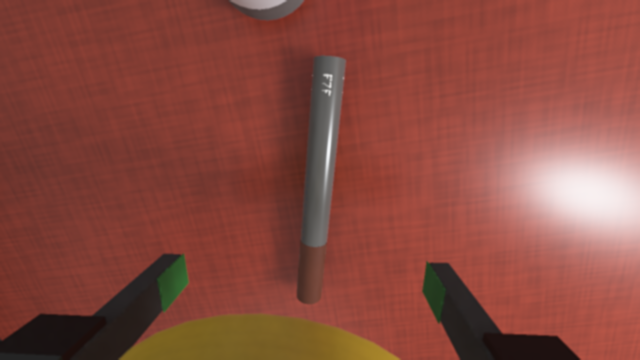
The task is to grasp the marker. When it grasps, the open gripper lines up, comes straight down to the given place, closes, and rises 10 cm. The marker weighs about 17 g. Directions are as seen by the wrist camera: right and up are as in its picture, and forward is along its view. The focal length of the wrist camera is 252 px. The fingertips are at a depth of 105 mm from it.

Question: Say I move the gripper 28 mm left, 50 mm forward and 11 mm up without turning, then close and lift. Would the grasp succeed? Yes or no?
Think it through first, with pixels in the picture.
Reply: Open fingertips: (184, 222) and (343, 227)
Their height above the table: 4 mm
Way in: clear.
The fingers overlap it by 12 mm from their tips.
Width at the pads: 20 mm
Once gripped, the pads press on it head-on.
Weight: about 17 g
Center of mass: (317, 193), 25 mm horizontally from the middle of where it's gripped
The pads can hold that.
Answer: Yes

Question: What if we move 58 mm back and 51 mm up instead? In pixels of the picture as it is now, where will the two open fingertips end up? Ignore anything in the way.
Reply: (30, 108) and (556, 114)

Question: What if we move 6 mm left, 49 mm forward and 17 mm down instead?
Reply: (219, 267) and (380, 273)

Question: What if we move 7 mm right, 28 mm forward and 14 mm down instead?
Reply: (228, 275) and (416, 282)
